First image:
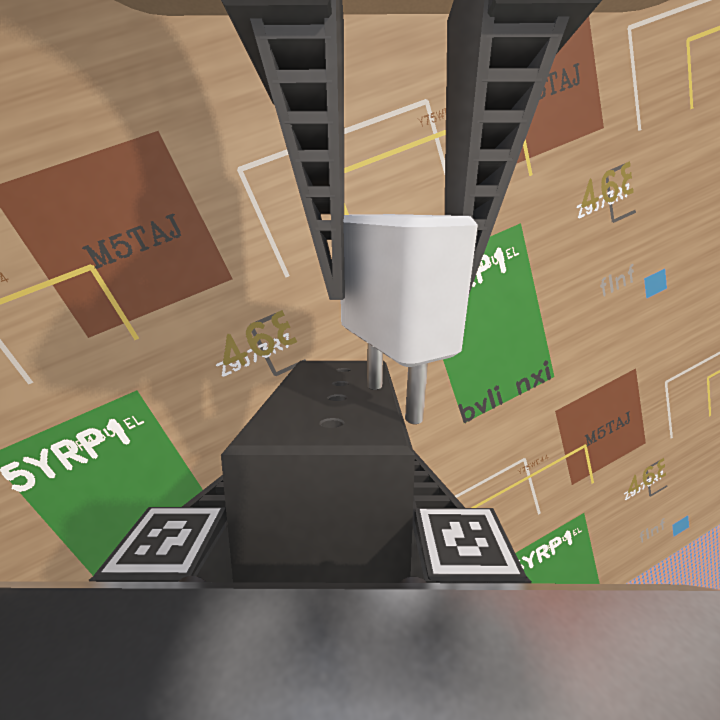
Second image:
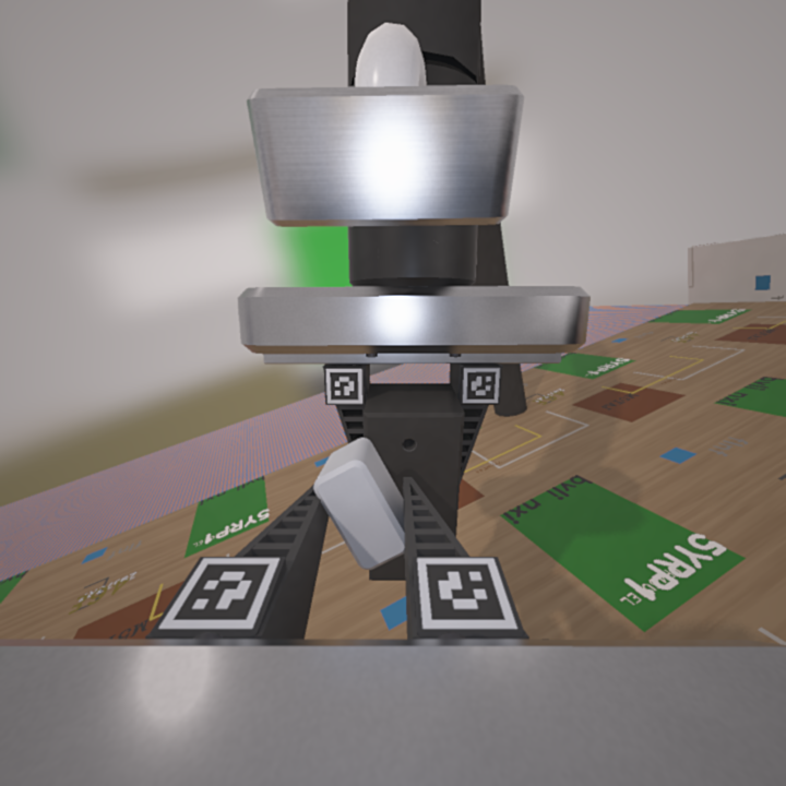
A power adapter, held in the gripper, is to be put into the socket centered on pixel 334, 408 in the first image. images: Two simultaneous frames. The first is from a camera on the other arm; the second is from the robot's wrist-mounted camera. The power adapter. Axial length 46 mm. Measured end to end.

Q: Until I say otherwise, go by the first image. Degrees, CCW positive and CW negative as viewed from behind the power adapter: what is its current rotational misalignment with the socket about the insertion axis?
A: 28°
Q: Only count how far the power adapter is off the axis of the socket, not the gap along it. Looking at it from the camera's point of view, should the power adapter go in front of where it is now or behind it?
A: behind
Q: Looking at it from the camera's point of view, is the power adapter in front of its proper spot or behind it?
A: front
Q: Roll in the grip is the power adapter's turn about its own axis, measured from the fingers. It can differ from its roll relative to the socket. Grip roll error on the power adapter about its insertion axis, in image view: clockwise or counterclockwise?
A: counterclockwise
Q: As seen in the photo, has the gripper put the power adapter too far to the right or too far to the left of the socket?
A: It has put it too far to the right.
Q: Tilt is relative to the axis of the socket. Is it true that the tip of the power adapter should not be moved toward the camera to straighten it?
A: No
